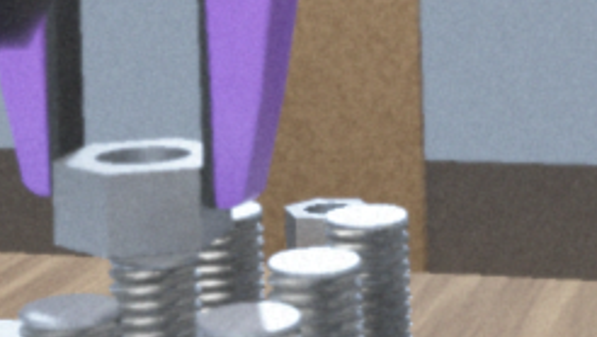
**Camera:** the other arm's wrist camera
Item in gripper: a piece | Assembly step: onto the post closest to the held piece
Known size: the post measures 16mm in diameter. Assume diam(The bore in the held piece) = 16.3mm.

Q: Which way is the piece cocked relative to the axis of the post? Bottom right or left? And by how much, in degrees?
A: 0°
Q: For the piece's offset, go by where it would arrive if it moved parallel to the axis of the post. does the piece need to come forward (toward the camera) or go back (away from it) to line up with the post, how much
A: back, 4.7 mm
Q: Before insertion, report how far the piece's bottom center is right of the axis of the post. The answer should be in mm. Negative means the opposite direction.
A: -1.4
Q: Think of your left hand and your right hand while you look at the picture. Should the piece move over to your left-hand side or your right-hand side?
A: It should move over to the right-hand side.
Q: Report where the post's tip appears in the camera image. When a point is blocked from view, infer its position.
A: (154, 252)
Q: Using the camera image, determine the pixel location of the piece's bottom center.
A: (145, 237)
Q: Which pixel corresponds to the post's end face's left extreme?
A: (111, 255)
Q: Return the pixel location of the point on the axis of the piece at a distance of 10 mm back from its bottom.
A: (143, 176)
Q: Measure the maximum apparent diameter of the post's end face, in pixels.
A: 86 px
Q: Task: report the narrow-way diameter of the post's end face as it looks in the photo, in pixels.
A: 21 px
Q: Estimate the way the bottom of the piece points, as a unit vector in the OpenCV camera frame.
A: [0.03, 1.00, 0.00]
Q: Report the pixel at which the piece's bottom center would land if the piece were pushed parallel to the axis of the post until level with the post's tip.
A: (146, 260)
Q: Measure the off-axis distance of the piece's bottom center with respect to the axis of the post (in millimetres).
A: 4.9 mm
